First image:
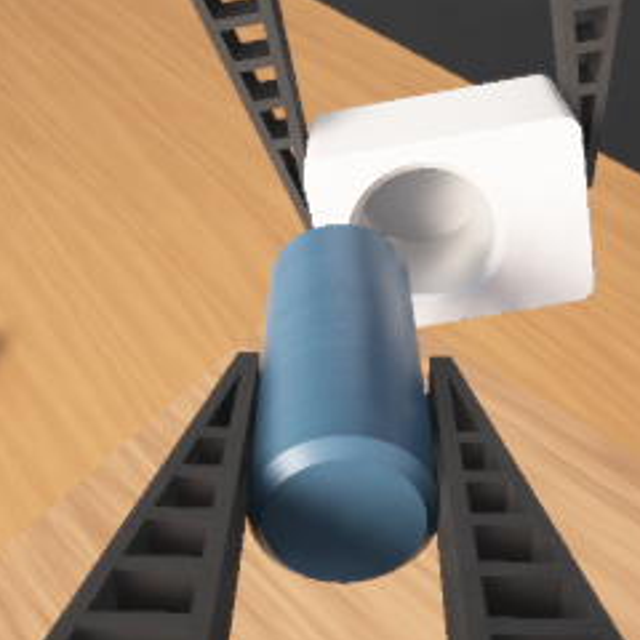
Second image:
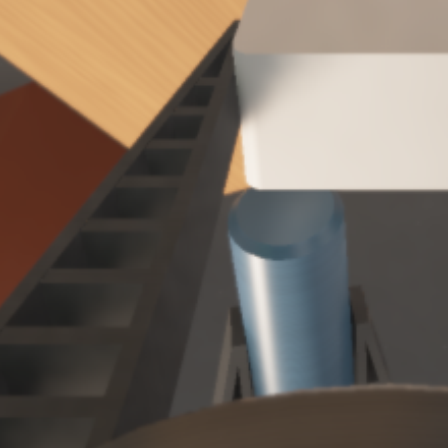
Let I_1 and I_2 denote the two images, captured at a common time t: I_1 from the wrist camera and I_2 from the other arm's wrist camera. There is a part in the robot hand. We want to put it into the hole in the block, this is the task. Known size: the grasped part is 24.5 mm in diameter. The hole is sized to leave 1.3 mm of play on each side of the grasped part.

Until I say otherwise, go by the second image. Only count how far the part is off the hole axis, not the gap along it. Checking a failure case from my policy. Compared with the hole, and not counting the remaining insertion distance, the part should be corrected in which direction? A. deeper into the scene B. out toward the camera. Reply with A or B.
A
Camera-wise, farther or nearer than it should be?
Nearer
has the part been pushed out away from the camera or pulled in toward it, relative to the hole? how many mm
pulled in toward the camera, 1.4 mm
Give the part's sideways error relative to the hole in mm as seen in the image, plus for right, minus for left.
-16.5 mm
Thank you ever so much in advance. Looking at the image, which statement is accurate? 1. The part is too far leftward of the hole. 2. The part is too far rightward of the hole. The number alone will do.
1
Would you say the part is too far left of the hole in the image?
Yes
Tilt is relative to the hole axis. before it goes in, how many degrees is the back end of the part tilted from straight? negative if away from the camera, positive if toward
-2.8°
